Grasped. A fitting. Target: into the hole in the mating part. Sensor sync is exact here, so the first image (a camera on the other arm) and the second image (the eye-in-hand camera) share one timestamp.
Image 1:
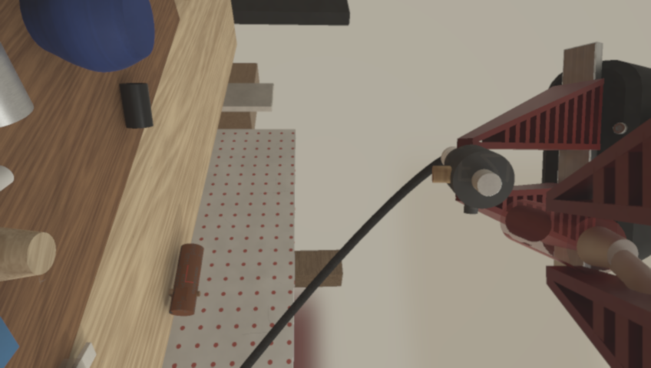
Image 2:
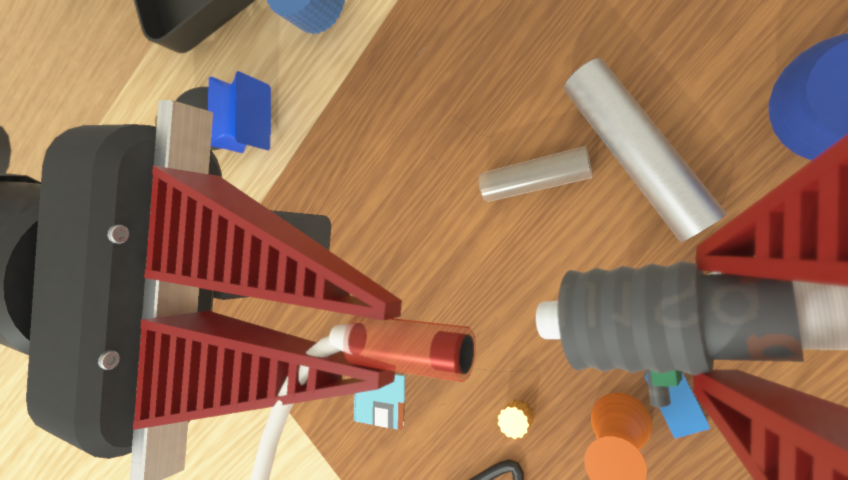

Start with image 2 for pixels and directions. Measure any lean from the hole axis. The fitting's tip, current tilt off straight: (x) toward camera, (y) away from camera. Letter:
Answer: y
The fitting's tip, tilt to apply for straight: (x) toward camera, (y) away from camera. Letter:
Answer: x
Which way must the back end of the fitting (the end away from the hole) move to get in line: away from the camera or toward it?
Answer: Away from the camera
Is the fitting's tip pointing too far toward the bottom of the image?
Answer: Yes
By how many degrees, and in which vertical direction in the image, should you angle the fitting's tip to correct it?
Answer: 6° up
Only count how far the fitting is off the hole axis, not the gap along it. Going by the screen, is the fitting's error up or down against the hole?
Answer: The error is up on the screen.
